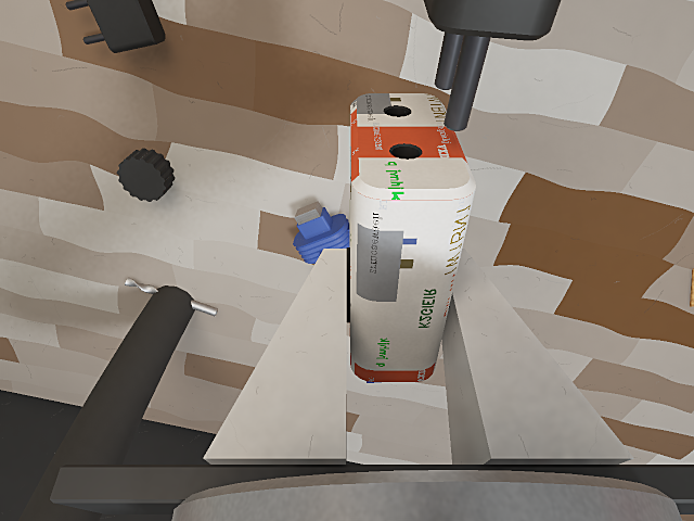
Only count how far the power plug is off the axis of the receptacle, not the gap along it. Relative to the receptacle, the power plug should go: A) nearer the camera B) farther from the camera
A

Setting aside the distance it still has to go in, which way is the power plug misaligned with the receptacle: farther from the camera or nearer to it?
Farther

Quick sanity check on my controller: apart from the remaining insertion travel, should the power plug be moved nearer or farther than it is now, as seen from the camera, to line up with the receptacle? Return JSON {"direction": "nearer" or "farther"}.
{"direction": "nearer"}

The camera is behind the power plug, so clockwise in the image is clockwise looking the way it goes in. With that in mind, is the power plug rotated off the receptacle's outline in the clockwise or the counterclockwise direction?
It's rotated off in the clockwise direction.

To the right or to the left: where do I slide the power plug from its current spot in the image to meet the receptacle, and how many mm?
To the left, 9 mm

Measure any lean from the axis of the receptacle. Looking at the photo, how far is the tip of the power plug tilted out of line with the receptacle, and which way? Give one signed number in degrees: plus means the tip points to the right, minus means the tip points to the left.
-4°

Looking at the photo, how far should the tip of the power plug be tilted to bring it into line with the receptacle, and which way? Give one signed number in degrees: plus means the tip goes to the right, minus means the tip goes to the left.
4°
